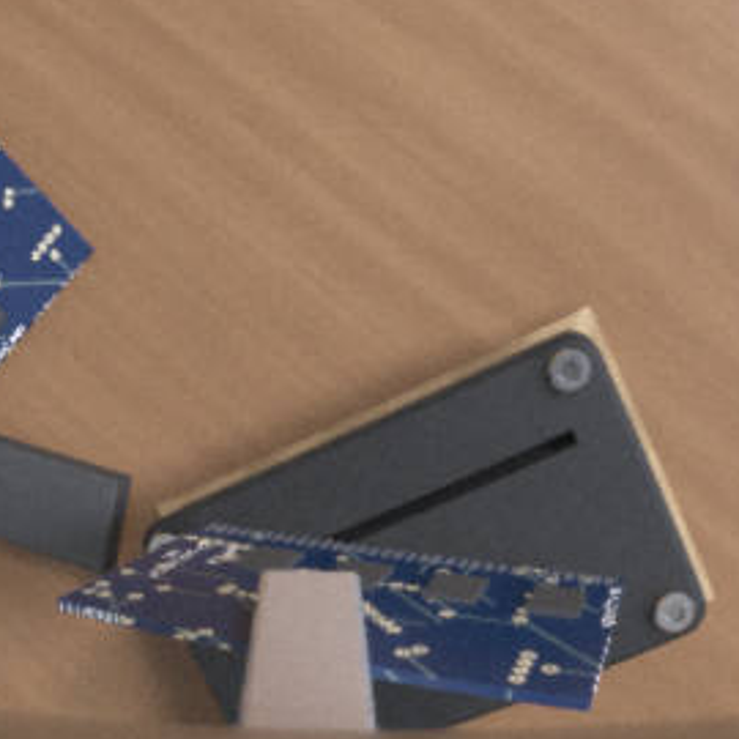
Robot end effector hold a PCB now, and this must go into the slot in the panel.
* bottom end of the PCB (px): (403, 555)
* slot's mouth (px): (378, 523)
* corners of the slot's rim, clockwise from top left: (198, 589), (570, 429), (576, 444), (205, 602)
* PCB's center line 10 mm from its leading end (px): (383, 575)
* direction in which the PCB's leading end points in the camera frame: [0.40, -0.10, 0.91]
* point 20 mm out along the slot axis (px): (352, 554)
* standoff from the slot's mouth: 7 mm
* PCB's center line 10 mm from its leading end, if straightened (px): (392, 573)
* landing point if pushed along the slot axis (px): (410, 544)
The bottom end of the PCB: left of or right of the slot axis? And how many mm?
5 mm right
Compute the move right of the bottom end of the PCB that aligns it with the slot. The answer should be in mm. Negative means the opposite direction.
-5
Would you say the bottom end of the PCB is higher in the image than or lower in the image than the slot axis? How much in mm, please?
3 mm lower
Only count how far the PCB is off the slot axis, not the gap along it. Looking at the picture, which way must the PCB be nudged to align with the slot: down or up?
Up
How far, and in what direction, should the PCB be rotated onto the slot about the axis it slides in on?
28 degrees counterclockwise
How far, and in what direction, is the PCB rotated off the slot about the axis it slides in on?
28 degrees clockwise
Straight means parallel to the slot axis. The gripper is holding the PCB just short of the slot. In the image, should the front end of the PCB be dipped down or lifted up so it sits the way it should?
down
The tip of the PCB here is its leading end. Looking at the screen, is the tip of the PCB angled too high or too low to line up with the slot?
Too high
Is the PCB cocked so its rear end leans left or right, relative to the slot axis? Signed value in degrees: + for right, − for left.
-8
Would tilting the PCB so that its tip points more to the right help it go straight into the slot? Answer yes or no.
no
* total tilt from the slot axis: 8°
